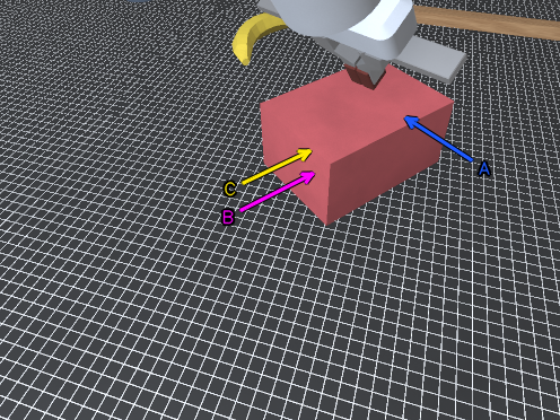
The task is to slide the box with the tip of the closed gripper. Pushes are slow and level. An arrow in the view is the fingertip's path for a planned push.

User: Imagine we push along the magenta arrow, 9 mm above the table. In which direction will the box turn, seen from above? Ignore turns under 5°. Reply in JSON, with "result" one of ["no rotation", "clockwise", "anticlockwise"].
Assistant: {"result": "no rotation"}
